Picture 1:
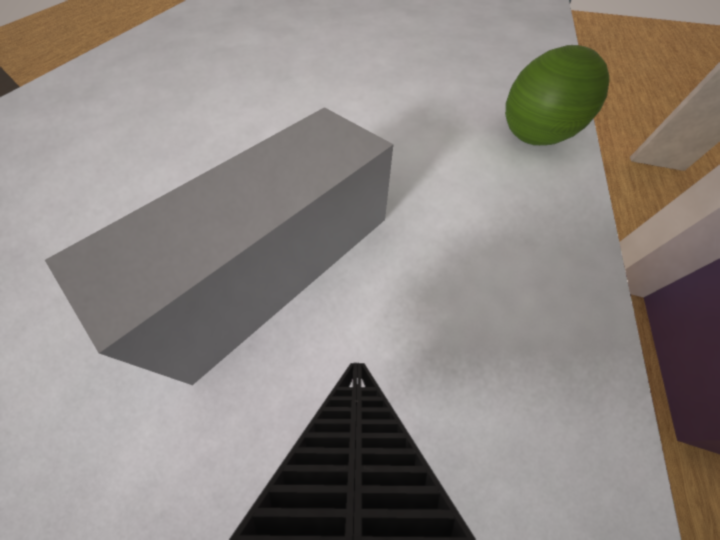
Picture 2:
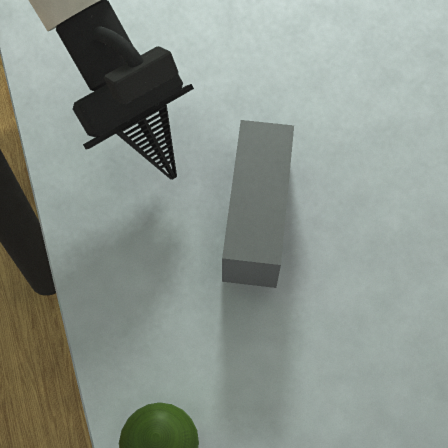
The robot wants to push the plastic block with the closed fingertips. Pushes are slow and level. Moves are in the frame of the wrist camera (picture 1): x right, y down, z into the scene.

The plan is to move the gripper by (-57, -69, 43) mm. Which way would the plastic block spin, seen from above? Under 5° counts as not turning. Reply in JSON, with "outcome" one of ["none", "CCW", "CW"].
{"outcome": "none"}
